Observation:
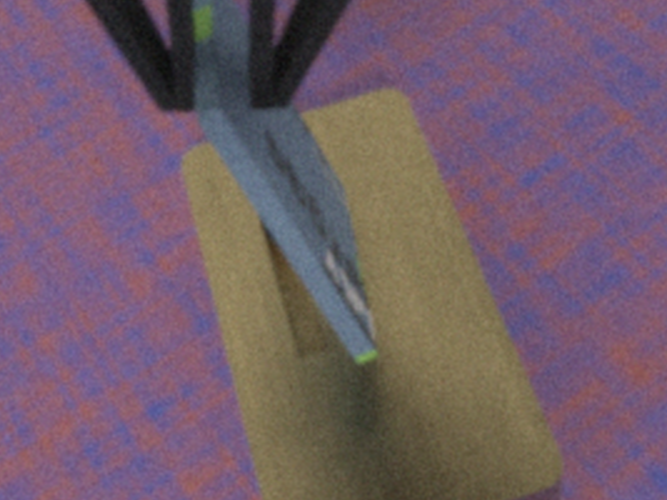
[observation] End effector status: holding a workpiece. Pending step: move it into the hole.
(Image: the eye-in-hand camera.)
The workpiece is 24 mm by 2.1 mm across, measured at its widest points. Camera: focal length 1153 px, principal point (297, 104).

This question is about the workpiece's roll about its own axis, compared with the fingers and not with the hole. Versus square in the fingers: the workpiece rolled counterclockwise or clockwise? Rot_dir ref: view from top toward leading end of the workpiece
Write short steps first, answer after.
Across its leading end, its midline runs from (342, 274) to (361, 266)
Square in the fingers, that would run from (341, 274) to (361, 266)
So it's rolled about 2° counterclockwise
So: Counterclockwise

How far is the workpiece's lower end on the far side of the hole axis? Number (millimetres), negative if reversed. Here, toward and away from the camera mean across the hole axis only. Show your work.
Leading end at (351, 270), hole at (283, 254)
Gap along the axis ≈ 4.4 mm
Pushed straight in, it lands at (356, 292)
Its miss has a component of 55.5 px towards the camera
Scale that way ≈ 8.14 px/mm
Offset = 55.5 / 8.14 = 6.8 mm
So: -6.8

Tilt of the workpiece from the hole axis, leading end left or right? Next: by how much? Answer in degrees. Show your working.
Leading end at (351, 270)
30 mm back along its center line: (214, 49)
If it were straight, that would be at (307, 77)
The difference has a component of 83.0 px left
At about 12.0 px/mm, that's 83.0 / 12.0 = 6.9 mm
Its top leans asin(6.9 / 30) = 13° that way, so its leading end points right
So: Right, 13°

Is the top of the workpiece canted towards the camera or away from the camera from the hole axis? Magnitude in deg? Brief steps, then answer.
If it were straight, the workpiece would be seen about 32° from end-on
It's seen about 48° from end-on
Its top leans 48 - 32 = 16° away from the camera, so its leading end points towards the camera
So: Away, 16°

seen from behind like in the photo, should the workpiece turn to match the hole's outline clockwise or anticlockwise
anticlockwise

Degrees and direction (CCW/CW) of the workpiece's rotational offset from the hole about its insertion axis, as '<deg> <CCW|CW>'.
5 CW

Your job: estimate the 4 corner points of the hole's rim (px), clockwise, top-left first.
(245, 170), (269, 163), (327, 350), (299, 359)

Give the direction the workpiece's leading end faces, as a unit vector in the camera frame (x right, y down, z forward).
[0.42, 0.71, 0.56]

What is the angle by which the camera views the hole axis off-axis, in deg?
33°
